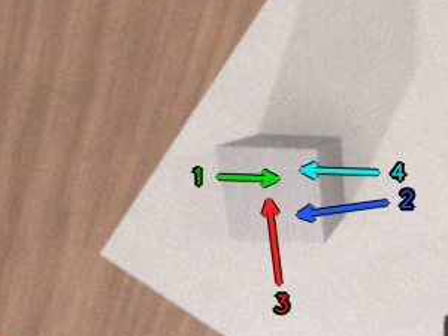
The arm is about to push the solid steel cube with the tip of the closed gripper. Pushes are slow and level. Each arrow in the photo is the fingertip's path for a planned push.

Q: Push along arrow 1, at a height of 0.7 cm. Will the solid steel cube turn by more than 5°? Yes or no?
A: No

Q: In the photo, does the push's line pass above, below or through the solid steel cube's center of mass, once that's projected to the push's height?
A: Through it

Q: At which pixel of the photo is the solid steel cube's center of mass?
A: (289, 185)

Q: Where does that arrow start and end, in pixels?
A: From (219, 176) to (276, 178)
